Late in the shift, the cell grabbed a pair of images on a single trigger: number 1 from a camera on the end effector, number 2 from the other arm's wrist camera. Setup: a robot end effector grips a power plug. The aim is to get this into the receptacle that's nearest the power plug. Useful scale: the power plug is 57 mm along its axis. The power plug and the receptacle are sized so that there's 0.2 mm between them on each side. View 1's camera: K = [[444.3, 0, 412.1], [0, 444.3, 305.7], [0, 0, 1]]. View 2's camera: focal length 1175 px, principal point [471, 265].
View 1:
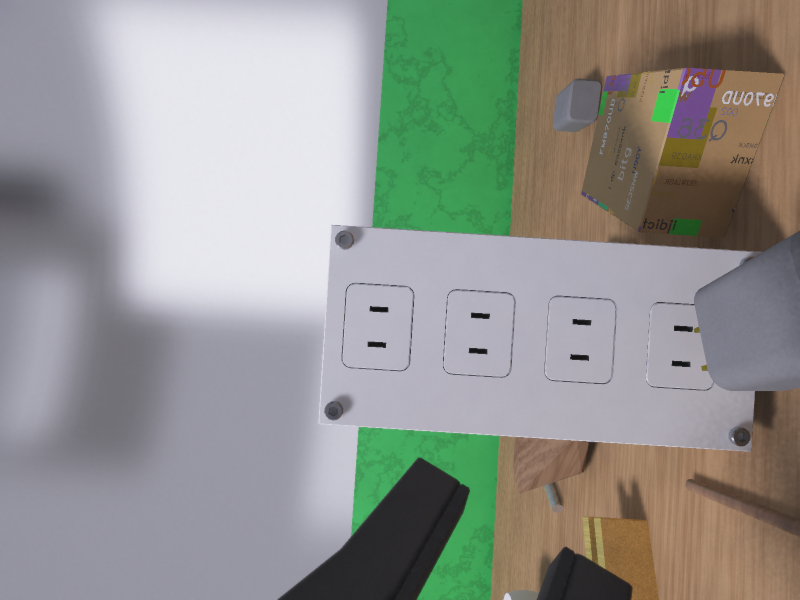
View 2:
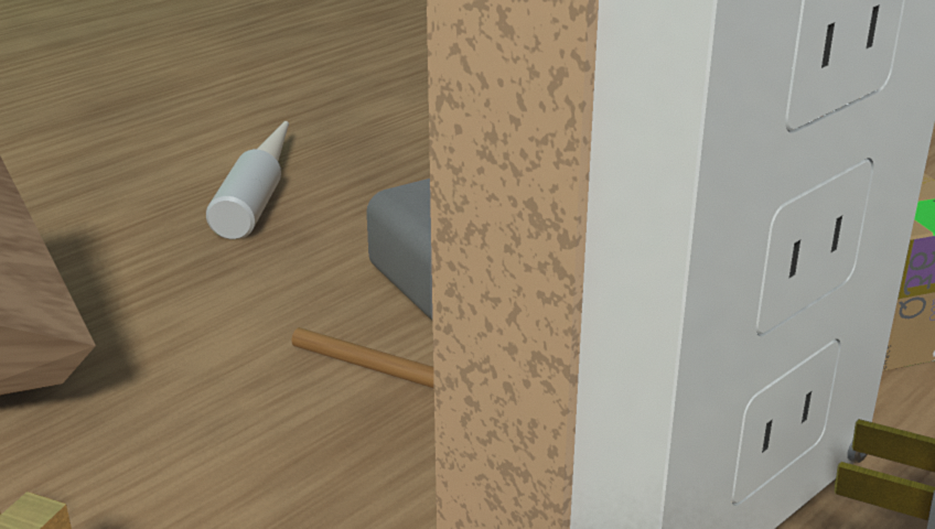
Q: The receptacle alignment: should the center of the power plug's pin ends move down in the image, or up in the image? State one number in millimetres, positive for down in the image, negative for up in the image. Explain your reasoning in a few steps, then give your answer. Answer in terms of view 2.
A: Tip at [845, 455], receptacle at [787, 421]
Gap along the axis ≈ 12.1 mm
Pushed straight in, it lands at [786, 424]
Its miss has a component of 3.1 px down in the image
Scale that way ≈ 5.45 px/mm
Offset = 3.1 / 5.45 = 0.6 mm
Answer: -0.6
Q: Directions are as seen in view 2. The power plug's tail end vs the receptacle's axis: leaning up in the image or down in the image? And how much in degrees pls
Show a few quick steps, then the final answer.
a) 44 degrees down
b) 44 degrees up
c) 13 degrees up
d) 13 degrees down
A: Tip at [845, 455]
10 mm back along its center line: [903, 471]
If it were straight, that would be at [896, 482]
The difference has a component of 12.9 px up in the image
At about 5.79 px/mm, that's 12.9 / 5.79 = 2.2 mm
Its tail end leans asin(2.2 / 10) = 13° that way, so its tip points down in the image
Answer: c
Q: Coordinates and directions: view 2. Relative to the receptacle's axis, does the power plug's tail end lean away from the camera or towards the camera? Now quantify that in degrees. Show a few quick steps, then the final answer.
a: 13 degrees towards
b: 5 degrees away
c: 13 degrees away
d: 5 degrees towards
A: If it were straight, the power plug would be seen about 70° from end-on
It's seen about 83° from end-on
Its tail end leans 83 - 70 = 13° away from the camera, so its tip points towards the camera
Answer: c
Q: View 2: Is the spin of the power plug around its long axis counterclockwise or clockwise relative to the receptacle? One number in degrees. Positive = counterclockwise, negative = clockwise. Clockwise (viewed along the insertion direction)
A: +4
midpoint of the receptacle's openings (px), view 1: [682, 346]
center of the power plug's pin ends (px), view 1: [706, 349]
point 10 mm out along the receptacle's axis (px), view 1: [700, 349]
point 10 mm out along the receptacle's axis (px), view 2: [835, 446]
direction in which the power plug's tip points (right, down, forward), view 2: [-0.88, -0.21, 0.44]
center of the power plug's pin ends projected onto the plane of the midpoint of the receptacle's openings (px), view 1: [684, 346]
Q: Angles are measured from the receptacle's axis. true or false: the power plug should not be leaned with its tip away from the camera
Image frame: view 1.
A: true
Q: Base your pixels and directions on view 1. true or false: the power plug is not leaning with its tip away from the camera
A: false
